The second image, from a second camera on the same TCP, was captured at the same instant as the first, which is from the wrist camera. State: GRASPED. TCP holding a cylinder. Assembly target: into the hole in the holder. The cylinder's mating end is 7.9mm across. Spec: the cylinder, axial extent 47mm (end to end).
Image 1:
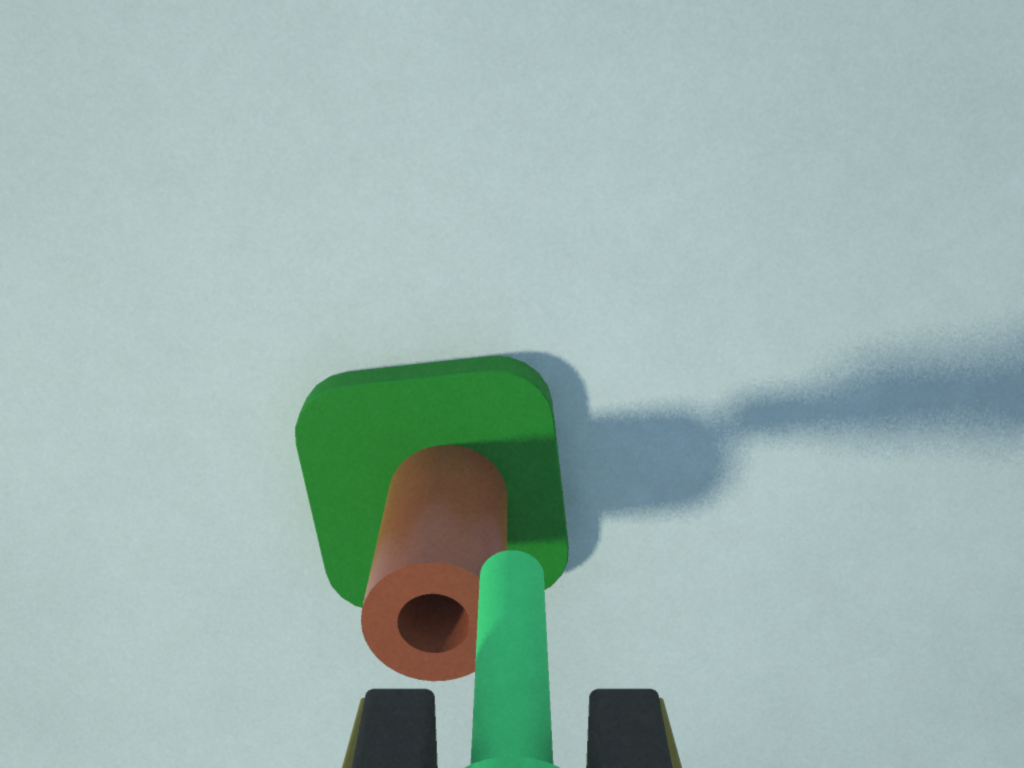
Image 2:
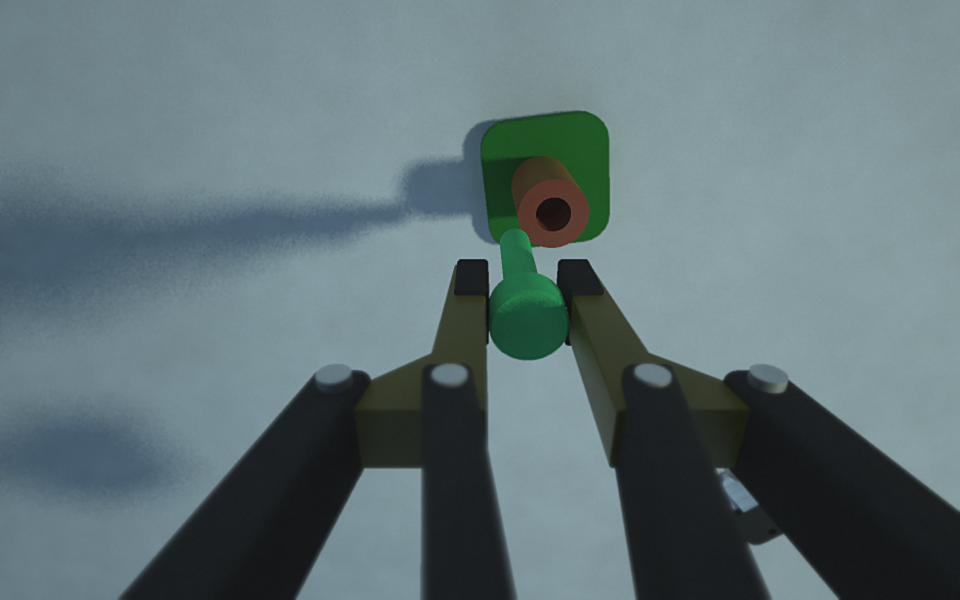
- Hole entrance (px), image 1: x=433, y=623
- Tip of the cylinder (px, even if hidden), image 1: x=511, y=574
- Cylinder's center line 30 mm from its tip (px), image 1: x=511, y=754
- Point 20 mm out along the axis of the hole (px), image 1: x=420, y=738
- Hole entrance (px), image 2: x=553, y=214
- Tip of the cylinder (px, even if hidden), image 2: x=514, y=242
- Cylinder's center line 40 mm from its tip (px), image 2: x=526, y=311
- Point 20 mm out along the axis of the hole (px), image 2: x=564, y=240
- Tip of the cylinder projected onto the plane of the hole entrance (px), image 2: x=514, y=242
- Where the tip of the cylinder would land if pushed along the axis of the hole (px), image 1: x=511, y=574

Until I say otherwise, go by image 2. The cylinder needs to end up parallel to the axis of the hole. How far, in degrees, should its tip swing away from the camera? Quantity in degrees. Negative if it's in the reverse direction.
0

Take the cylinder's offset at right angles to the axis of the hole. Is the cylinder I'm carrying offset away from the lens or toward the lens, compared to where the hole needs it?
It's offset away from the lens.
